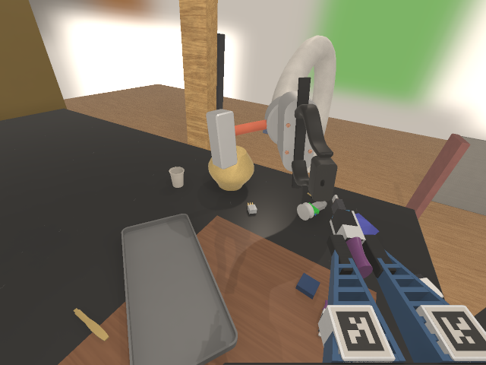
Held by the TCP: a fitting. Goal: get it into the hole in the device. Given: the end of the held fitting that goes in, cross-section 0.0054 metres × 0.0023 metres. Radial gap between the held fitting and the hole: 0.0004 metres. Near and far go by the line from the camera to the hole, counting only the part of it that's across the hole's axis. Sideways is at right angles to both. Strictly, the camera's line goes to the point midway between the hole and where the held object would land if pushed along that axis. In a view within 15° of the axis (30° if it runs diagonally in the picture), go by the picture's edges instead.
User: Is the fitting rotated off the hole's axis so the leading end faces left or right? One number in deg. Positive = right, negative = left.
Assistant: 8
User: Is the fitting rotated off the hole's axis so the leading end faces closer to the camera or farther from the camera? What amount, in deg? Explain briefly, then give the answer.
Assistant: Leading end at (334, 197)
50 mm back along its center line: (360, 269)
If it were straight, that would be at (372, 258)
The difference has a component of 7.6 px farther from the camera
At about 1.38 px/mm, that's 7.6 / 1.38 = 5.5 mm
Its tail end leans asin(5.5 / 50) = 6° that way, so its leading end points closer to the camera
Answer: closer, 6°
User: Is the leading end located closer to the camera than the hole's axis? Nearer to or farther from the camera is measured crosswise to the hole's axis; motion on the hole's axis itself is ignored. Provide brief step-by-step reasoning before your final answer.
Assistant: Leading end at (334, 197), hole at (322, 183)
Gap along the axis ≈ 27.9 mm
Pushed straight in, it lands at (322, 177)
Its miss has a component of 5.8 px closer to the camera
Scale that way ≈ 1.07 px/mm
Offset = 5.8 / 1.07 = 5.4 mm
Answer: yes
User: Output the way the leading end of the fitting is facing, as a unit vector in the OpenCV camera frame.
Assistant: [0.07, -0.65, 0.76]
